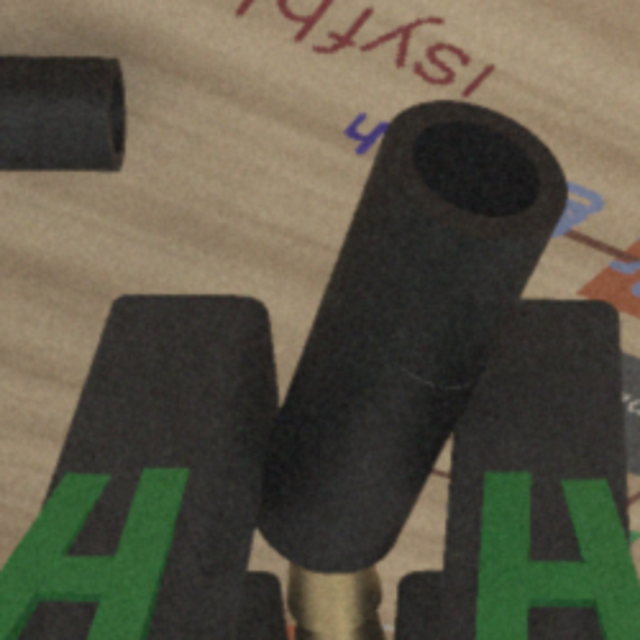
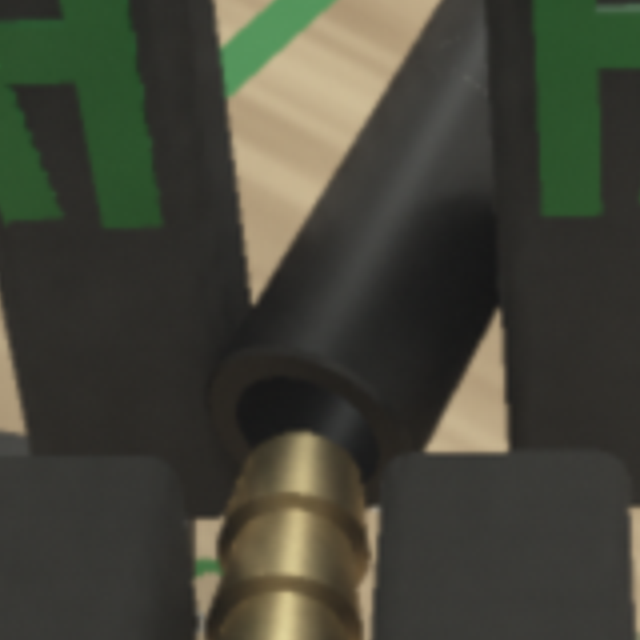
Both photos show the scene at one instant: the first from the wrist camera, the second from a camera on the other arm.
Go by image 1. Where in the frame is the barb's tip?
(329, 545)

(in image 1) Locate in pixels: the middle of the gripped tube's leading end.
(325, 510)

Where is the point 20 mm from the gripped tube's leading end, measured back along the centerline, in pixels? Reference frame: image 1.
(402, 336)

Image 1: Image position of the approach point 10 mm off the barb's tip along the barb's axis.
(318, 446)

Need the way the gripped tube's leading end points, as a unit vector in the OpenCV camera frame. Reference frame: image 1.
[-0.34, 0.62, 0.70]

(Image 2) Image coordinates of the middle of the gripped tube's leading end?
(307, 434)

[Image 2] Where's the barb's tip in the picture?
(301, 480)

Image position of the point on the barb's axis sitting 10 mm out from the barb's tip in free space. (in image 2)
(315, 362)

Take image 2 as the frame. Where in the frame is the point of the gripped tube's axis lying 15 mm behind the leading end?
(414, 245)

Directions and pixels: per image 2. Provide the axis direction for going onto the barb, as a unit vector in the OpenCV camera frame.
[0.02, 0.65, -0.76]

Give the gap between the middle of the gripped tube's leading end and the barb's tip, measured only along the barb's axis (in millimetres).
4

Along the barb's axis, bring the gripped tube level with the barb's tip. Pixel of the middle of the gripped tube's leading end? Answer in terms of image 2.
(302, 479)

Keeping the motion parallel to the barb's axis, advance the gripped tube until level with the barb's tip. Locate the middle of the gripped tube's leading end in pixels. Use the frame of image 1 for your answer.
(329, 545)

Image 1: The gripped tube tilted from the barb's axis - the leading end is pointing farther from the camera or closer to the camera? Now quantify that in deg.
12 degrees farther

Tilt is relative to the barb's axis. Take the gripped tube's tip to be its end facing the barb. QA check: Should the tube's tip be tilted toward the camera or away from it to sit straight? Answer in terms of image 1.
The tip should be tilted 12° toward the camera.

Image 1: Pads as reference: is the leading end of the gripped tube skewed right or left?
Left
